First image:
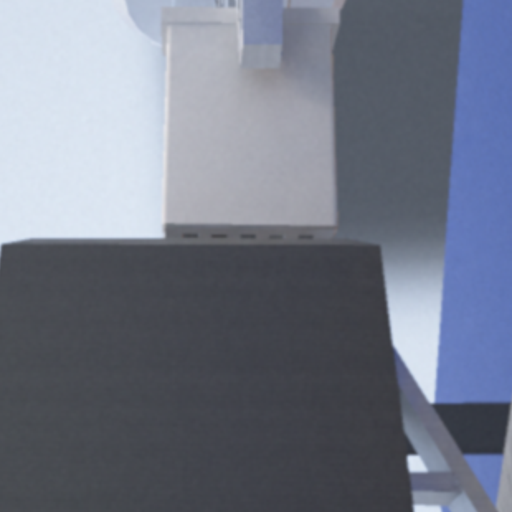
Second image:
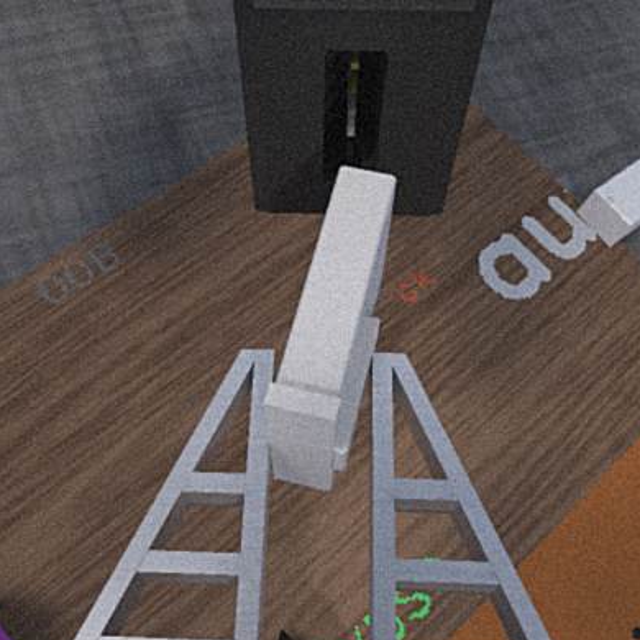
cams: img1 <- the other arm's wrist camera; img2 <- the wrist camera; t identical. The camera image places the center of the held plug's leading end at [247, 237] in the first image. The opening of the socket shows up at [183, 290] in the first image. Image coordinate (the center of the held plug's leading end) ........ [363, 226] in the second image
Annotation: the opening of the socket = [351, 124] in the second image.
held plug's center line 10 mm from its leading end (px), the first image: [247, 151]
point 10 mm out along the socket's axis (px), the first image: [184, 209]
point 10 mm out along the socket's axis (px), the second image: [350, 204]
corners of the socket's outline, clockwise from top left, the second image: [324, 50], [388, 51], [373, 184], [322, 183]
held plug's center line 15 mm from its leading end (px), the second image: [329, 349]
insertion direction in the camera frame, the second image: [0.04, -0.91, 0.42]
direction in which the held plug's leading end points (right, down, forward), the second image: [0.25, -0.89, 0.39]
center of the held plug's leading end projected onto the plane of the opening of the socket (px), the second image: [363, 169]
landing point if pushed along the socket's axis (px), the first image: [249, 298]
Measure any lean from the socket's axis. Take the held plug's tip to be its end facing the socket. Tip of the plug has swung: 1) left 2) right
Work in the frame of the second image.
2
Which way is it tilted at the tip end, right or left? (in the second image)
right
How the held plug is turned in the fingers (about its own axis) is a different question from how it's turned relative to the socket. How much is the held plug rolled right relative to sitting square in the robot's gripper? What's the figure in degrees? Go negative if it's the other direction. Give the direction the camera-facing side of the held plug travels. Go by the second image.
0
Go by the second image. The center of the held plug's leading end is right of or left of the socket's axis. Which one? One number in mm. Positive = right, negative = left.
+1
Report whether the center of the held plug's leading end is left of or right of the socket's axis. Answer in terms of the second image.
right
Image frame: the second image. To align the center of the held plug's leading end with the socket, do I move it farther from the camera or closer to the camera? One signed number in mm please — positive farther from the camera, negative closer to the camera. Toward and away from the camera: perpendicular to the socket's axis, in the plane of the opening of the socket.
-7
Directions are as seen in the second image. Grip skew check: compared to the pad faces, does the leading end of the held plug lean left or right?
right
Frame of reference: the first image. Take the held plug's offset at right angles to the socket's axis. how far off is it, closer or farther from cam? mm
farther, 2 mm
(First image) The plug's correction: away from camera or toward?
Toward the camera.
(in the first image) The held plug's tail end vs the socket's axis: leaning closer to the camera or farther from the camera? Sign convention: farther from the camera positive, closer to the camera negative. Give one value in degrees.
-12
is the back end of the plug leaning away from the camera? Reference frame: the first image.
no
